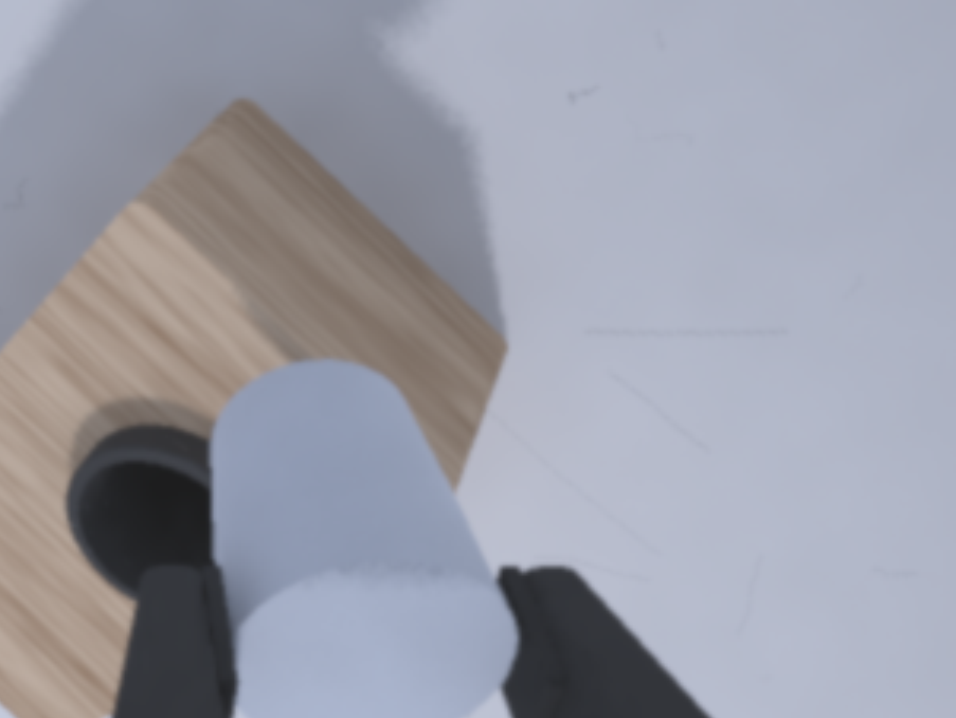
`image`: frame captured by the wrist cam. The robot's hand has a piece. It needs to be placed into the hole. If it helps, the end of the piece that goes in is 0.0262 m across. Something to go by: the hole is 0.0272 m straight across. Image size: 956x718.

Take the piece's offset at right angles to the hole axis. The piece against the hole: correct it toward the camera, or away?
away
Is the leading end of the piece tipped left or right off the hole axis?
left
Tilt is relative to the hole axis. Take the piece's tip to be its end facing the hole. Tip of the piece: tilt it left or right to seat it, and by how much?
Right by 26°
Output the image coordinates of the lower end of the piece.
(310,439)
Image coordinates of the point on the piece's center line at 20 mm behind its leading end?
(342,561)
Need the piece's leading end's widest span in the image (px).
201 px
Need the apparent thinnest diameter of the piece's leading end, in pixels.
149 px
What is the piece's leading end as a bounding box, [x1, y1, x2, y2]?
[211, 359, 410, 511]
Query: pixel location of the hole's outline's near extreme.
(194,478)
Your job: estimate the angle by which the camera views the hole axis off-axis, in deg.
46 degrees
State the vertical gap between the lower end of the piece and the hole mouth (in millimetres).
8 mm
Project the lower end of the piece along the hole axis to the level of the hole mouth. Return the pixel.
(330,403)
